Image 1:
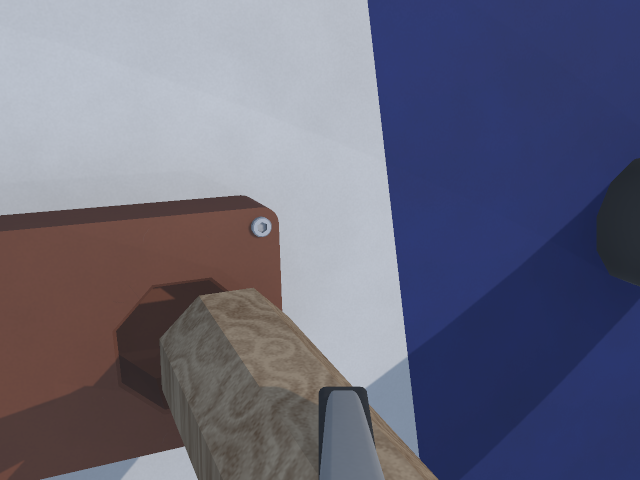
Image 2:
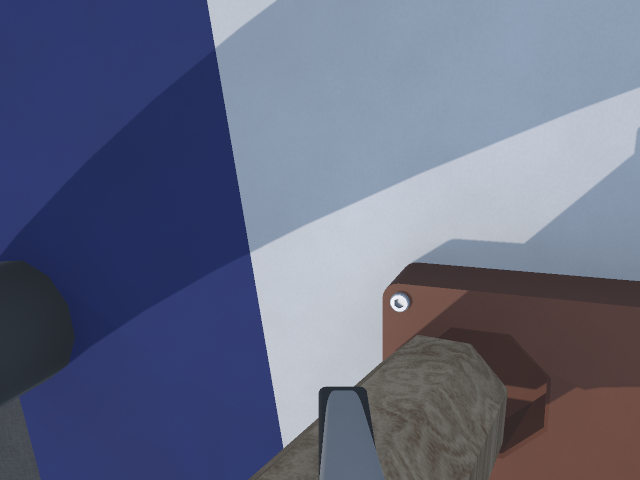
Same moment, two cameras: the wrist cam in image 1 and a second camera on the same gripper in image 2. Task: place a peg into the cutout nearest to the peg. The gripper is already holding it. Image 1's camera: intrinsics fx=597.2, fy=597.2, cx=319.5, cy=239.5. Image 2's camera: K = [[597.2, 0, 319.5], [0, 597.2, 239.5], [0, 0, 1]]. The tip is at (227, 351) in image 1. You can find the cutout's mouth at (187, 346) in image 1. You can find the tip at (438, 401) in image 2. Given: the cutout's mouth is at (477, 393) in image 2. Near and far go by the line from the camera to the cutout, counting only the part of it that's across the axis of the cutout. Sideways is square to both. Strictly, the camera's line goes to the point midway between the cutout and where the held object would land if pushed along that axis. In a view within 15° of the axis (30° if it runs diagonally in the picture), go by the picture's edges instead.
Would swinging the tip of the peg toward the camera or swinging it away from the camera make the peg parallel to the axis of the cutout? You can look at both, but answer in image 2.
Toward
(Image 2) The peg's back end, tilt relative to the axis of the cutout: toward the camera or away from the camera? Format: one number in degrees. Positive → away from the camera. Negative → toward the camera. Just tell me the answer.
-5
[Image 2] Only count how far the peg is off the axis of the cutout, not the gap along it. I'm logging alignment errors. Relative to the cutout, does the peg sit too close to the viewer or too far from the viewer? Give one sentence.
It sits too far from the viewer.
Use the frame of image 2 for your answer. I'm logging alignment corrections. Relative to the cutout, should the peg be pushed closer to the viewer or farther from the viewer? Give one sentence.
It should be pushed closer to the viewer.
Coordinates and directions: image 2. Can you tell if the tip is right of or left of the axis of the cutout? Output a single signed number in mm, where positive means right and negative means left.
-9.3
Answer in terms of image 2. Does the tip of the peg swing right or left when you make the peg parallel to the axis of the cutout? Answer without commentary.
Left
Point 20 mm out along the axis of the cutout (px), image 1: (200, 376)
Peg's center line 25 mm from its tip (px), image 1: (258, 399)
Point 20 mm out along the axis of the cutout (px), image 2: (467, 428)
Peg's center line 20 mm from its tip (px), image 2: (419, 429)
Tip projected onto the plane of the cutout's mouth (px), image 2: (444, 388)
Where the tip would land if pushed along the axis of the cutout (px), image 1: (220, 341)
